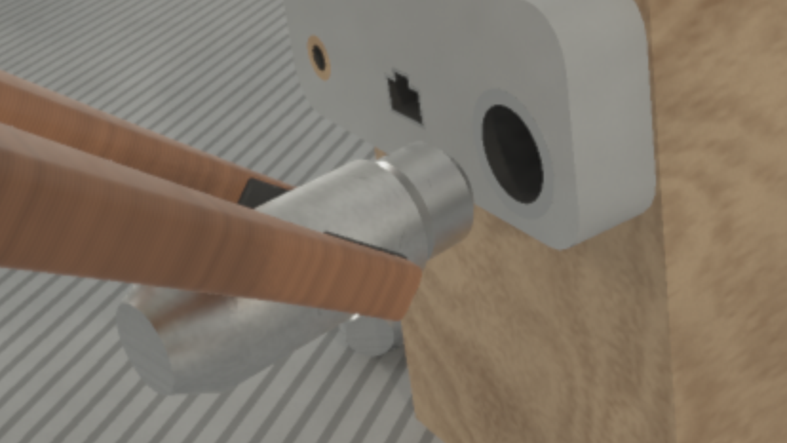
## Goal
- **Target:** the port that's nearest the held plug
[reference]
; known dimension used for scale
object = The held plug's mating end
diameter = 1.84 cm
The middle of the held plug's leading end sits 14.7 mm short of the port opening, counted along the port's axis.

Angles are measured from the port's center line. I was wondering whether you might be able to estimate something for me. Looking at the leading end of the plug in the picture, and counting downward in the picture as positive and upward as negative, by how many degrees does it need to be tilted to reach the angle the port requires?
+5.2°

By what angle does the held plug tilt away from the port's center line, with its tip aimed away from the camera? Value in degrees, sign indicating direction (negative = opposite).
8.1

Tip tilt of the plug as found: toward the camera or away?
As found, the tip is tilted 8.1° away from the camera.

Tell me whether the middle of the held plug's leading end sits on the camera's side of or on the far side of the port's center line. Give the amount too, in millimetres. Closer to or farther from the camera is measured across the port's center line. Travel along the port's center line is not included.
camera's side, 2 mm

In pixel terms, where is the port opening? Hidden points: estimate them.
(511,154)

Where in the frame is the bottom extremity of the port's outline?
(531,203)

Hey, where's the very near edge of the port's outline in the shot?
(536,144)

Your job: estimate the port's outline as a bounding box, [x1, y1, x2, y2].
[481, 104, 543, 203]

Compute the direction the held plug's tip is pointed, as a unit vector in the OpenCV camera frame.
[0.64, -0.32, 0.70]

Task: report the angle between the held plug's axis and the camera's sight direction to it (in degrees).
56.0°
